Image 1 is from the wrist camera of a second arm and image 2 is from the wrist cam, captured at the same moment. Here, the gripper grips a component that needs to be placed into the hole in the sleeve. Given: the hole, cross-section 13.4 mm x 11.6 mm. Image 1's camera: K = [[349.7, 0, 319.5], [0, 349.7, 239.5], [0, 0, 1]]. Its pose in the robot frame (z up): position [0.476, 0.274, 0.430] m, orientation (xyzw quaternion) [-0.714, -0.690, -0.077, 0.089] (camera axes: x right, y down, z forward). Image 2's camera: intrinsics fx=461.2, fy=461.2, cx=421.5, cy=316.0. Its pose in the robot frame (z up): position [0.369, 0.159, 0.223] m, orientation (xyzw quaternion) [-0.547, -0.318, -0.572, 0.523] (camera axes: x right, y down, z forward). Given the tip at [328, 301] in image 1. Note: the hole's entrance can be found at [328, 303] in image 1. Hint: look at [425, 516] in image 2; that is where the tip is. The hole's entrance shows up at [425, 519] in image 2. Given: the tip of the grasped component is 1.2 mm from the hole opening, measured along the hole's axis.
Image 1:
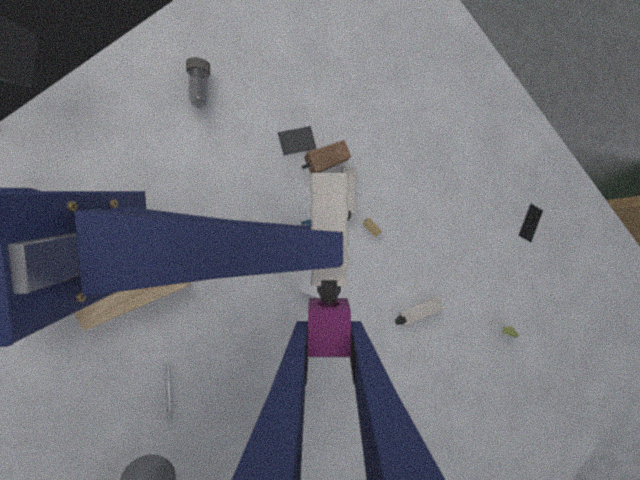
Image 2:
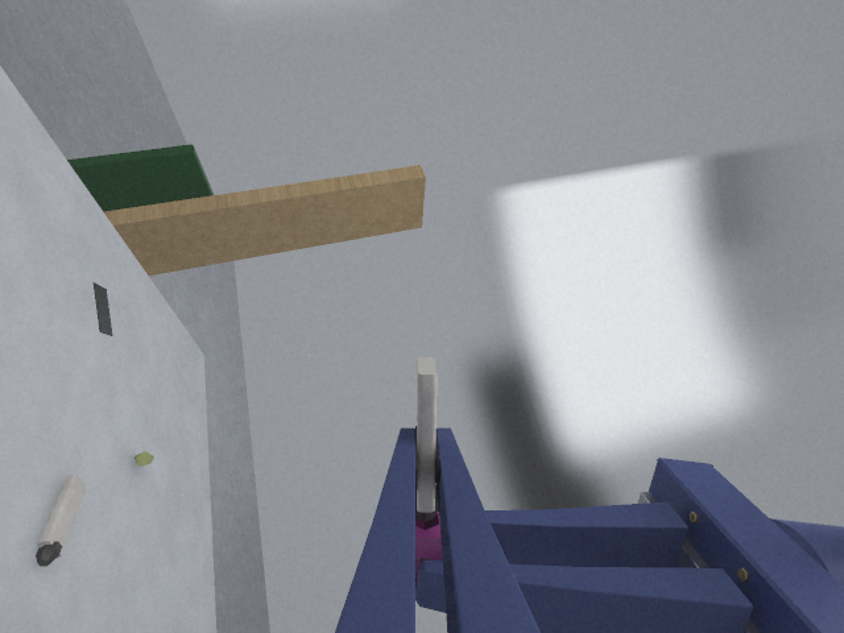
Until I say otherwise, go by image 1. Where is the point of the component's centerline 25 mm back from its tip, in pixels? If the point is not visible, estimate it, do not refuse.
[329, 256]
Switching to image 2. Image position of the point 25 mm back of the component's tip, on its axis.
[425, 464]
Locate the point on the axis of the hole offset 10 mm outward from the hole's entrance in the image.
[425, 498]
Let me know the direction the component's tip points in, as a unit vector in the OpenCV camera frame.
[-0.01, 0.97, 0.26]
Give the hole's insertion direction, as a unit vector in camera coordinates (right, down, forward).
[-0.01, 0.97, 0.26]
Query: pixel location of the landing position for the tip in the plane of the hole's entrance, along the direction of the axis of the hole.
[425, 519]
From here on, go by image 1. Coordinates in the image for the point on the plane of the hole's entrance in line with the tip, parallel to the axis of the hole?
[328, 303]
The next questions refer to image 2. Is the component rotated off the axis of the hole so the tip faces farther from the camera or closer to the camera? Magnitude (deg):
0°
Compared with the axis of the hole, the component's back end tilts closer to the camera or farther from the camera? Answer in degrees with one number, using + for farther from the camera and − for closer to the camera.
0
